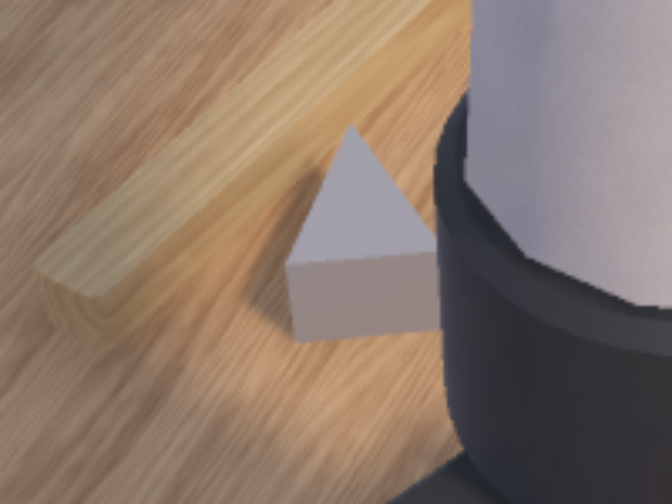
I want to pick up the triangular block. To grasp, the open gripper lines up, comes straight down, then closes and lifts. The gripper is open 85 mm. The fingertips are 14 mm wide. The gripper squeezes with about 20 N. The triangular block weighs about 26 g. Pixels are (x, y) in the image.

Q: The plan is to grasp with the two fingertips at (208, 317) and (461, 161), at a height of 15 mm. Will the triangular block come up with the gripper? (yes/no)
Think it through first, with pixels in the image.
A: Way in: clear.
The fingers overlap it by 13 mm from their tips.
Width at the pads: 38 mm
Once gripped, the pads press on it about 20° from head-on.
Weight: about 26 g
Center of mass: (363, 251), 7 mm horizontally from the middle of where it's gripped
The pads can hold that.
Answer: yes
